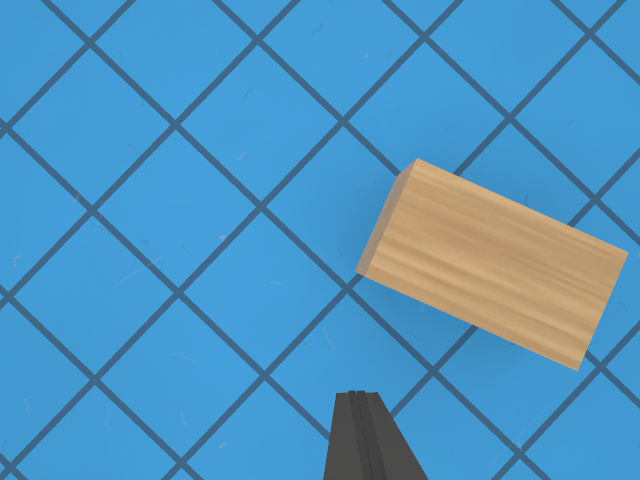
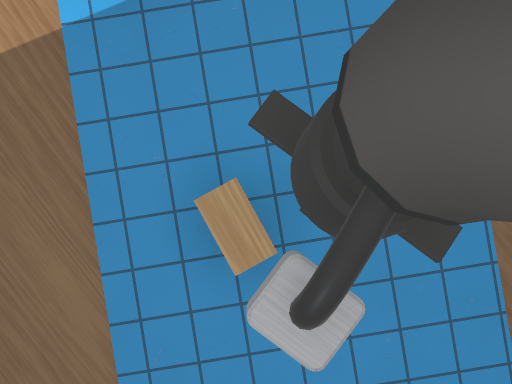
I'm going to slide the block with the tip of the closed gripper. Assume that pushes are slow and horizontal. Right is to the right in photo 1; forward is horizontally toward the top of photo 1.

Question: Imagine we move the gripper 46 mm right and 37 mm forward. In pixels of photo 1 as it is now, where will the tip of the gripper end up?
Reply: [539, 260]

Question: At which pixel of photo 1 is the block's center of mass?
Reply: [477, 262]

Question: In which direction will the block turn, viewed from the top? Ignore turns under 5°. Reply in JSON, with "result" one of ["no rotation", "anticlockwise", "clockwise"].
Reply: {"result": "anticlockwise"}

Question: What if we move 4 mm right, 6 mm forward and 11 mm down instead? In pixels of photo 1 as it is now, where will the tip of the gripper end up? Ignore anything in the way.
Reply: [368, 373]
